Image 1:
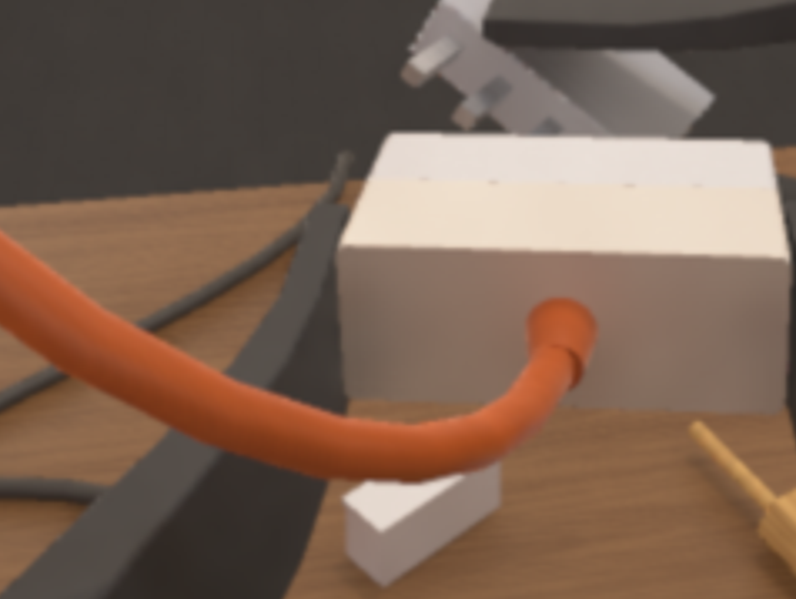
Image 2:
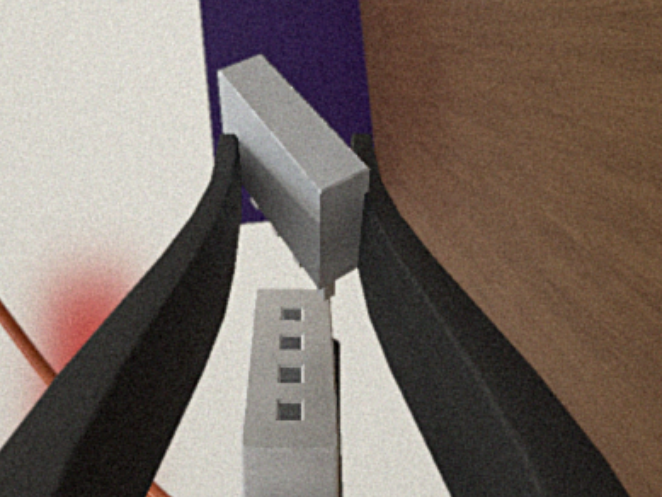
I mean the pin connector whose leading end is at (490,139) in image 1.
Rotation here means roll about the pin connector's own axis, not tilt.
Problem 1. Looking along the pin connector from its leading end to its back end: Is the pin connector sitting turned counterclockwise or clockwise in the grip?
Clockwise

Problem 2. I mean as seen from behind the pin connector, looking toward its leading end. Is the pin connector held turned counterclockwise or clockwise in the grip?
Counterclockwise

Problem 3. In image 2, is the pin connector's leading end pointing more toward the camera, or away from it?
Away

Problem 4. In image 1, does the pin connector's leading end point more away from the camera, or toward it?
Toward
